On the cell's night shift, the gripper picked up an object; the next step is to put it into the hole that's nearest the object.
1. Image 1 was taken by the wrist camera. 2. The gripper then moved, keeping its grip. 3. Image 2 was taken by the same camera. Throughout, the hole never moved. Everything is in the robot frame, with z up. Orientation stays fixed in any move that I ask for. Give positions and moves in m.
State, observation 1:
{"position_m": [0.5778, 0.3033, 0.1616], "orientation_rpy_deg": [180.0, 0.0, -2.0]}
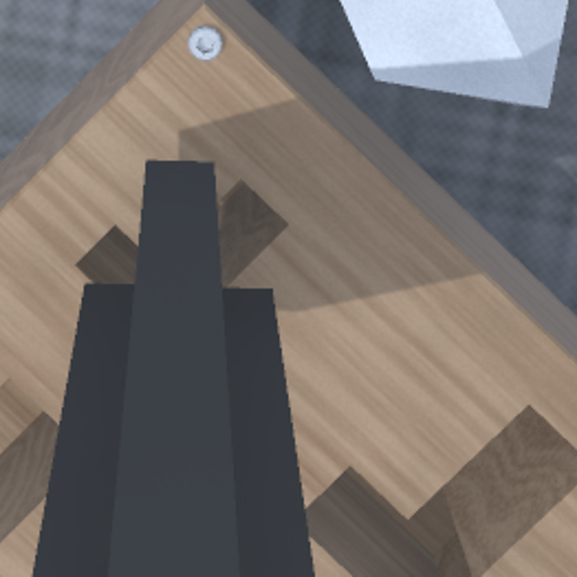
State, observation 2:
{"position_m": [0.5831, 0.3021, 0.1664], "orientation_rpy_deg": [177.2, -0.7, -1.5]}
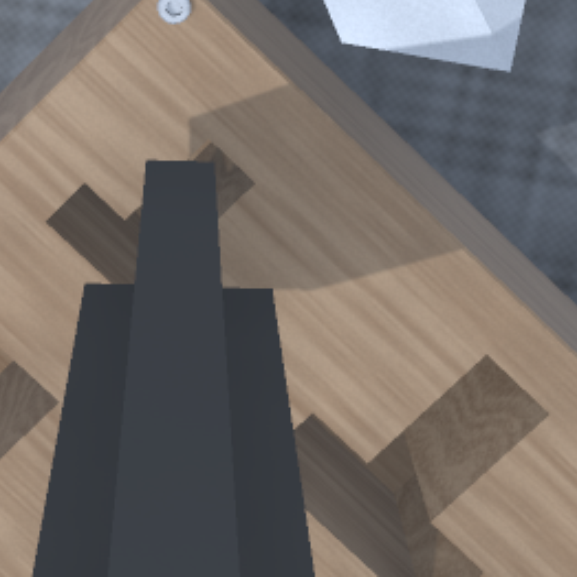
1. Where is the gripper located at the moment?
[0.5831, 0.3021, 0.1664]
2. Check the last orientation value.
[177.2, -0.7, -1.5]
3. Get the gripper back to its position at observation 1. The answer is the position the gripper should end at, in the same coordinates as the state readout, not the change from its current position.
[0.5778, 0.3033, 0.1616]
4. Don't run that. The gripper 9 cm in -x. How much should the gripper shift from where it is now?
[-0.0900, 0.0000, 0.0000]
